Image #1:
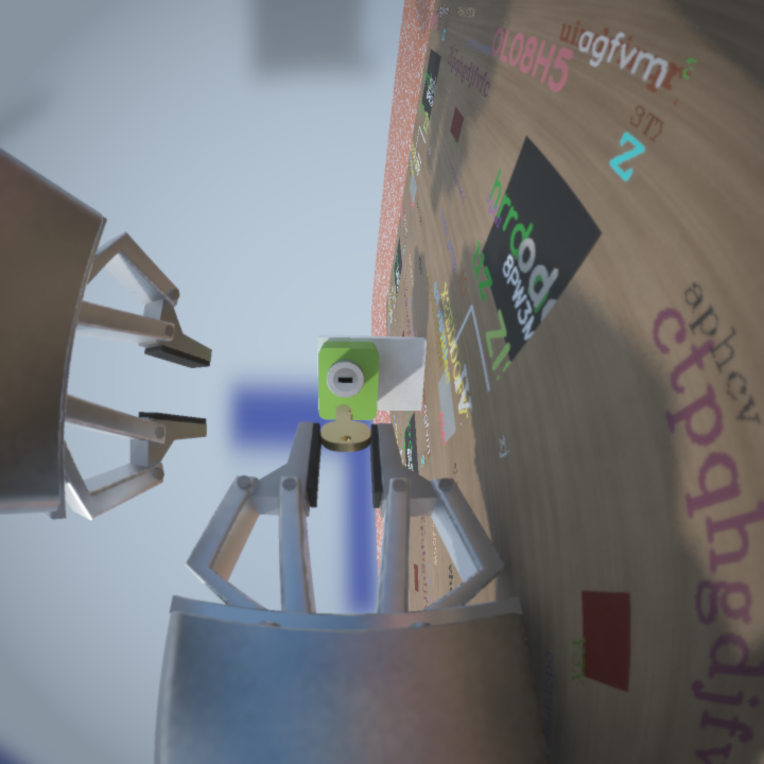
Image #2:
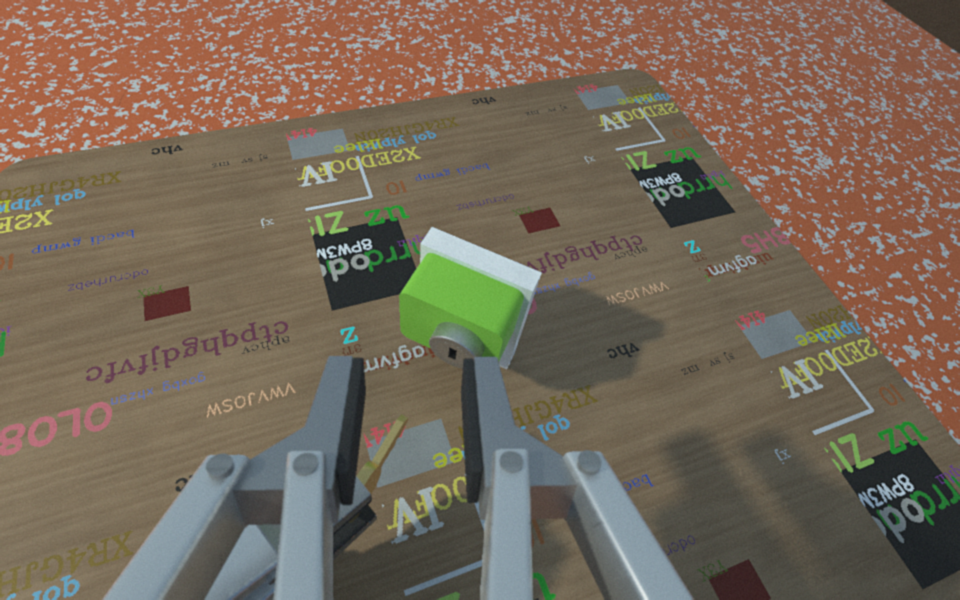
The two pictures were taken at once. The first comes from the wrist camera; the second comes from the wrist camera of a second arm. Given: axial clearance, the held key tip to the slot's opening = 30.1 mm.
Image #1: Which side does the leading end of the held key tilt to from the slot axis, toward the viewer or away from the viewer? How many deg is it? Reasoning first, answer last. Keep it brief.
If it were straight, the held key would be seen about 21° from end-on
It's seen about 23° from end-on
Its tail end leans 23 - 21 = 2° away from the viewer, so its leading end points toward the viewer
So: 2° toward
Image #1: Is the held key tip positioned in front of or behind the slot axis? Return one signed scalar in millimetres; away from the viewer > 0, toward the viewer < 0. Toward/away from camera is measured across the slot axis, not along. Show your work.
Image #1: leading end at (343,406), slot at (345,380)
Image #2: leading end at (404,417), slot at (452,353)
Let g be the gap along the axis, d the offset away from image #1's camera, and s the offset to the right in image #1
s ≈ 0.1 mm
In image #1 it looks 12.5 mm out along the axis: 0.29 g + 0.96 d = 12.5
In image #2 it looks 27.4 mm out along the axis: 0.9 g + 0.05 d + 0.43 s = 27.4
Solving: g = 30.2 mm, d = 3.9 mm
So: 3.9
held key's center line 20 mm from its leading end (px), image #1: (345,426)
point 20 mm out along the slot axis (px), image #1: (344,391)
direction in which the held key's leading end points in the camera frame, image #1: [-0.13, -0.33, 0.94]
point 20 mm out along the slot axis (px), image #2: (428,397)
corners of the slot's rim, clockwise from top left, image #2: (449,346), (457,350), (455,360), (448,356)
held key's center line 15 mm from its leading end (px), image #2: (382,455)
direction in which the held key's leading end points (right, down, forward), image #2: [0.45, -0.75, 0.49]
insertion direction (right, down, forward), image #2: [0.41, -0.74, 0.54]
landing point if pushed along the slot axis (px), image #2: (442,349)
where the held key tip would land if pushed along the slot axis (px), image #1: (345,387)
